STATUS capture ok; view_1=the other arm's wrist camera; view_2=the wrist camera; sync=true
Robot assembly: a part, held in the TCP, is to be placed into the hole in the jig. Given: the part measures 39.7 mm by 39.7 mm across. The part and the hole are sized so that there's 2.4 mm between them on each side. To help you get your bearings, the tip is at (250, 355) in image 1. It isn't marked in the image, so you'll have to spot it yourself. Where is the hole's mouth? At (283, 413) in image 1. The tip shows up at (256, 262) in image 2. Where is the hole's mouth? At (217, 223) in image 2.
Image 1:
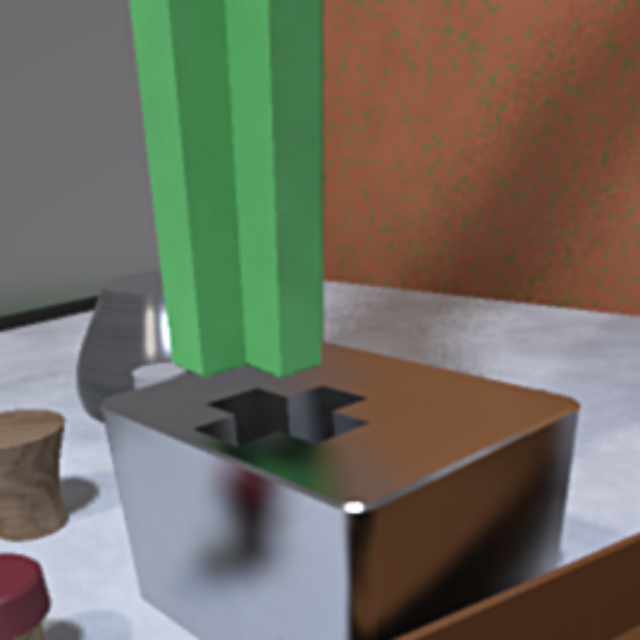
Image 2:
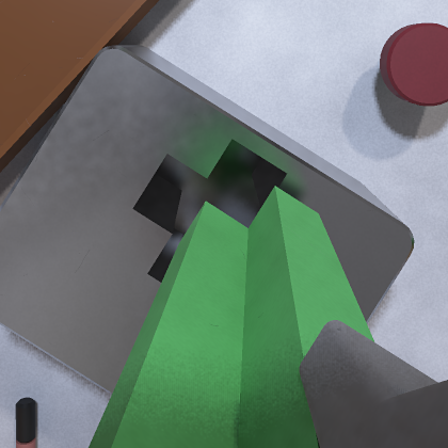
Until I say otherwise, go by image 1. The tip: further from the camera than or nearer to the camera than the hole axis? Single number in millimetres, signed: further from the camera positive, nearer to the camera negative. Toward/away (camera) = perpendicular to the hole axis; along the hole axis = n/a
10.3

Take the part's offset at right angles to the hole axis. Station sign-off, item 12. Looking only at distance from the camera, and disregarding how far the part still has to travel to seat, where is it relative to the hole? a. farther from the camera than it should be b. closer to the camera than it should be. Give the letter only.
a

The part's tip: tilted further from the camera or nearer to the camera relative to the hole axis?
further

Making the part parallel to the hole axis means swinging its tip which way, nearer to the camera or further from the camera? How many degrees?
nearer, 3°

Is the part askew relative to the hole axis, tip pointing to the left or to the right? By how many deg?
left, 2°
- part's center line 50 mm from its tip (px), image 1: (238, 133)
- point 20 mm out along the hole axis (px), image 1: (277, 334)
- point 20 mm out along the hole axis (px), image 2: (217, 242)
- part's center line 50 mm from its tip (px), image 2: (256, 329)
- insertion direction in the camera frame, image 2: [0.00, 0.01, 1.00]
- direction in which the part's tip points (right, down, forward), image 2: [0.05, 0.04, 1.00]
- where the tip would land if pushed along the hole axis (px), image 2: (253, 249)
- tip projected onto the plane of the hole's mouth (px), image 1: (255, 402)
